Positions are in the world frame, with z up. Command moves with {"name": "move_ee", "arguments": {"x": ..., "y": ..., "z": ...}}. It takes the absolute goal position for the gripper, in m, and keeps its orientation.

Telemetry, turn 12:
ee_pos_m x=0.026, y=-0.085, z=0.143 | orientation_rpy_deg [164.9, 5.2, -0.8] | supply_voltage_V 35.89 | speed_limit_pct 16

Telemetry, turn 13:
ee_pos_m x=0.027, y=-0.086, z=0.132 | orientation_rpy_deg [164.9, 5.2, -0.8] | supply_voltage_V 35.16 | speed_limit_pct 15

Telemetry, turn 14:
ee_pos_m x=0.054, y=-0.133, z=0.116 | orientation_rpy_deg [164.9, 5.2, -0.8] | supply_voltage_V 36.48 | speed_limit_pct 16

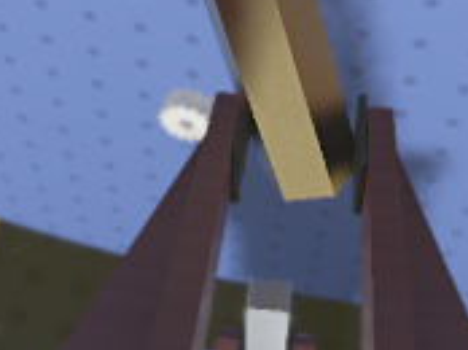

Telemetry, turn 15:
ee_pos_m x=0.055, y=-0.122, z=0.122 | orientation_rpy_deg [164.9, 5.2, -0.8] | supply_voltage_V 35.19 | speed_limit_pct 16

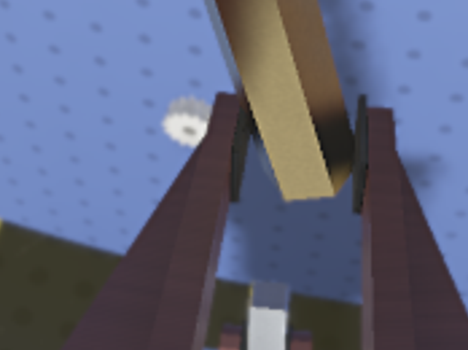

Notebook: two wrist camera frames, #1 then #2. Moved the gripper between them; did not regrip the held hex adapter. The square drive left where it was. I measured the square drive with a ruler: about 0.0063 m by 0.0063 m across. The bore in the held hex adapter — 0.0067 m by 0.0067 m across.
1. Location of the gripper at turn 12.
x=0.026, y=-0.085, z=0.143
